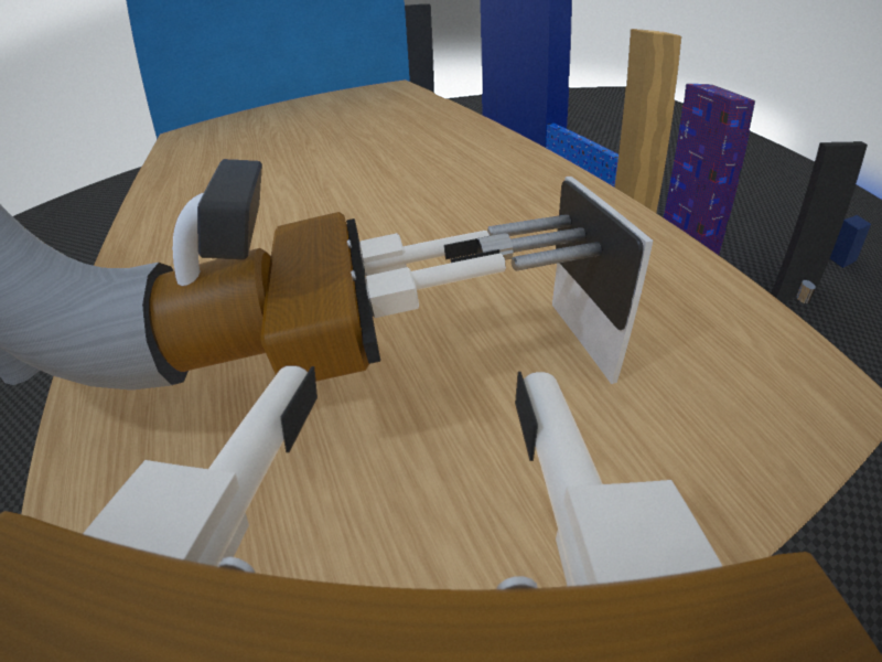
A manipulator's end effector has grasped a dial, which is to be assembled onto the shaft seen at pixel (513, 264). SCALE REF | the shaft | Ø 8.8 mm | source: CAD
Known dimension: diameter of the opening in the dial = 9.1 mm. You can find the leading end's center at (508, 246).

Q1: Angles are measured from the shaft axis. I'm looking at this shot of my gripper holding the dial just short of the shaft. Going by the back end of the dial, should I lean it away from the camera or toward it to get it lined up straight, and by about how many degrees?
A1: Toward the camera, 5°
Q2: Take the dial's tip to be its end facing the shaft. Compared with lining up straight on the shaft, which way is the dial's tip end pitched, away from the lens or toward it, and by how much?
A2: Toward the lens, 5°
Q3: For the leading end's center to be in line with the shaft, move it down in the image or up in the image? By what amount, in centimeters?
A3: down, 1.1 cm
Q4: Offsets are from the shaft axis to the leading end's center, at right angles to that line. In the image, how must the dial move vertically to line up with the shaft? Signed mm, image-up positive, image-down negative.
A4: -11 mm
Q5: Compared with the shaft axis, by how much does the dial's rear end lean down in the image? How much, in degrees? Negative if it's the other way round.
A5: 1
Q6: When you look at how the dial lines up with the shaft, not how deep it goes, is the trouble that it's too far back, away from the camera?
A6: No
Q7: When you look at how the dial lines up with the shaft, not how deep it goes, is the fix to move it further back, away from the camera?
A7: Yes
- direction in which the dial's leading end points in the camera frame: [0.97, -0.22, 0.10]
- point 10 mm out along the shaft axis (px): (497, 267)
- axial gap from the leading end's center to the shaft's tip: 0.2 cm
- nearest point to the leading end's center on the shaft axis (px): (510, 264)
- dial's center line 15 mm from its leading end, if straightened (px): (484, 250)
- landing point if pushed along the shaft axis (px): (512, 245)
